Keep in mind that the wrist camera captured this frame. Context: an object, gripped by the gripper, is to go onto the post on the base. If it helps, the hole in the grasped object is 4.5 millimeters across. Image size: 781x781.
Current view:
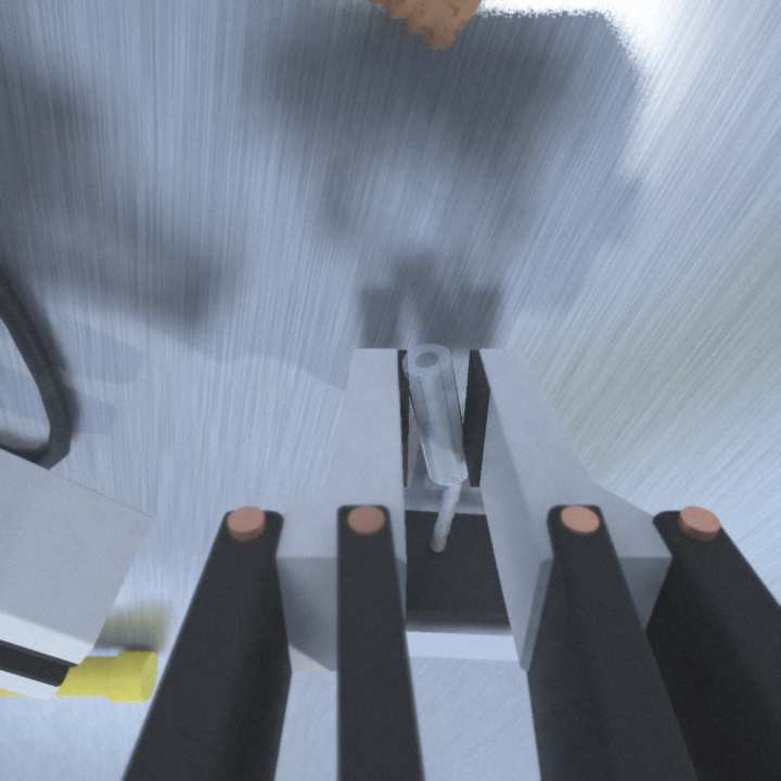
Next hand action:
Tilt the object's tail end 16° right and 6° away from the camera, pivoting on its leading end. Move the object 1.9 mm right and 3.1 mm away from the camera. Then slide it straight on.
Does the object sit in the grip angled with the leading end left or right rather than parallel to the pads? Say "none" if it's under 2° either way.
Right
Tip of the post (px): (455, 479)
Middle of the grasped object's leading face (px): (449, 470)
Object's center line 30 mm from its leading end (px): (429, 371)
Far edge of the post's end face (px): (456, 474)
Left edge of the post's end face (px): (448, 477)
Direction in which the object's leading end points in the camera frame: [0.20, 0.73, 0.65]
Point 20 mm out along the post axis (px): (472, 419)
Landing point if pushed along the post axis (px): (444, 487)
